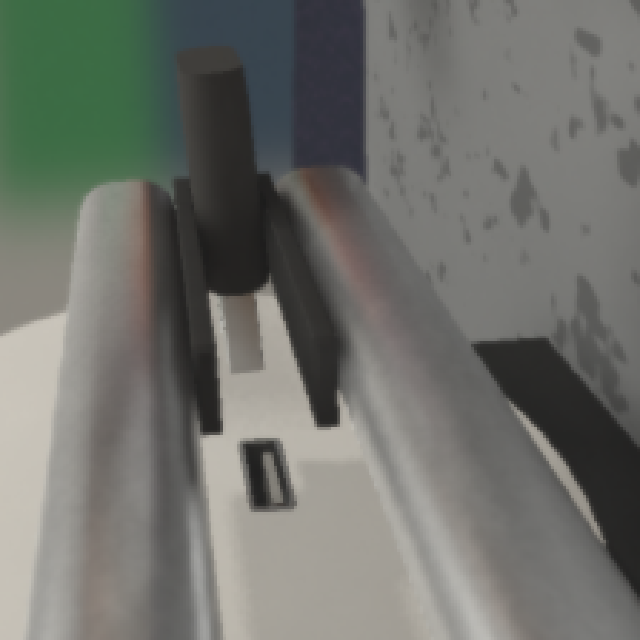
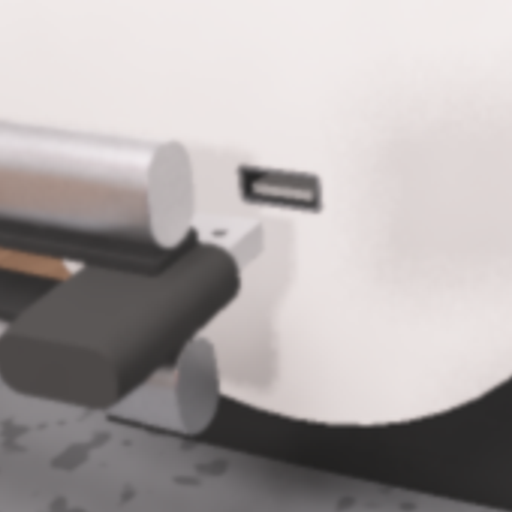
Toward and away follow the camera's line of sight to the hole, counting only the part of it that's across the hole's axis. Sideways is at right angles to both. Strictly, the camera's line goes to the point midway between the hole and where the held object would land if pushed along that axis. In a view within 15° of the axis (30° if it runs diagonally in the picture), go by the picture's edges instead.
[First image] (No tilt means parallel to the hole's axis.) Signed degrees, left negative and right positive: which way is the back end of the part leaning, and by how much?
-3°
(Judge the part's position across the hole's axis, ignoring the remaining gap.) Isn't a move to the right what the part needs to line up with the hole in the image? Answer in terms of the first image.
Yes
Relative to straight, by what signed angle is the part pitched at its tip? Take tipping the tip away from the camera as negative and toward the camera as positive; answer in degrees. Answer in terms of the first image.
+2°
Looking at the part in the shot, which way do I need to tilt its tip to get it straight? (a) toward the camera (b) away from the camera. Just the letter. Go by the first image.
b
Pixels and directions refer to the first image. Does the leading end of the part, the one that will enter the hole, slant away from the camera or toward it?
toward
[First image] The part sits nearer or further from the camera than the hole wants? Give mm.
Further, 1.4 mm.
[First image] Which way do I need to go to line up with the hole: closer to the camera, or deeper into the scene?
Closer to the camera.
